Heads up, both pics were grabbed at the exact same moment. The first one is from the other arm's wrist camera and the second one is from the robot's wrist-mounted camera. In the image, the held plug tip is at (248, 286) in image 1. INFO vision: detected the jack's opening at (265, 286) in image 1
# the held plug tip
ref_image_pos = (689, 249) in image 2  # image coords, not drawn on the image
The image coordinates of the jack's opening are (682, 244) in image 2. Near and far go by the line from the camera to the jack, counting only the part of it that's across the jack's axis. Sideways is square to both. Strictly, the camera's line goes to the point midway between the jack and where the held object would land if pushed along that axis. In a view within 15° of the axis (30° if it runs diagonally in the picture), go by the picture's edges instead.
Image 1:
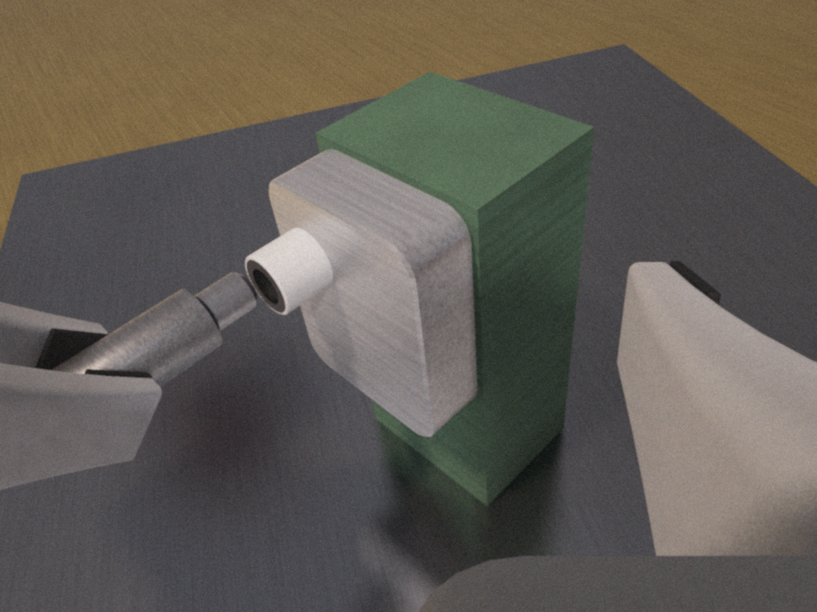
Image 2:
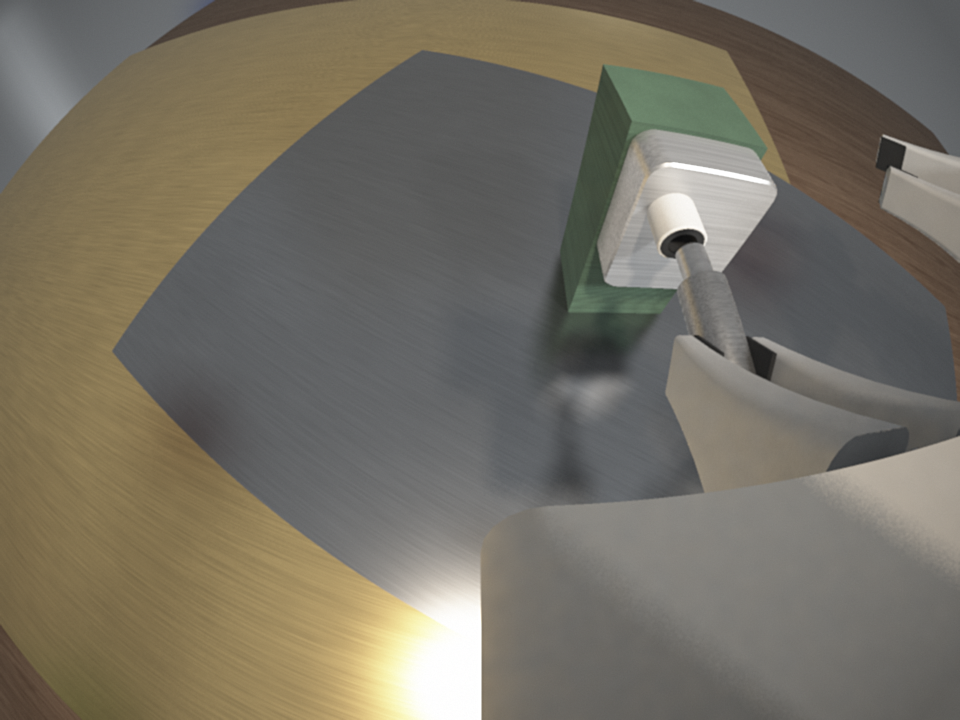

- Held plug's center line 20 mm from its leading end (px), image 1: (179, 331)
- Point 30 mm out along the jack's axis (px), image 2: (706, 324)
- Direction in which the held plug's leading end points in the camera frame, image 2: [-0.03, -0.91, 0.41]
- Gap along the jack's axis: 4 mm
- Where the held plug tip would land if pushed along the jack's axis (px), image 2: (685, 238)
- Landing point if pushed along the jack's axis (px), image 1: (262, 277)
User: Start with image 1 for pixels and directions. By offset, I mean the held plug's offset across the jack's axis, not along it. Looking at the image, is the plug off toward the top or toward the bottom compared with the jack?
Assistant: It's off toward the top of the image.
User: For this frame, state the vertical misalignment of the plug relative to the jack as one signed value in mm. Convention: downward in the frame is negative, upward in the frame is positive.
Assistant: +2 mm
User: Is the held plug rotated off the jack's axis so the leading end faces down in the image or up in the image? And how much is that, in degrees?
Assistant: 1 deg up
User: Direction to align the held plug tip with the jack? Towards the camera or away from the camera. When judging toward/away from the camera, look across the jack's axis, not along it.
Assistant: Away
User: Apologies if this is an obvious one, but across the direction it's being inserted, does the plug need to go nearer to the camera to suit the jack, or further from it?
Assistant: further
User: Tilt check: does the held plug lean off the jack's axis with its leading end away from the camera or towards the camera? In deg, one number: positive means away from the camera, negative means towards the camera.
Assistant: 1
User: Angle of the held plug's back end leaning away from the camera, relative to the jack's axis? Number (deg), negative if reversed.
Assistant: -1
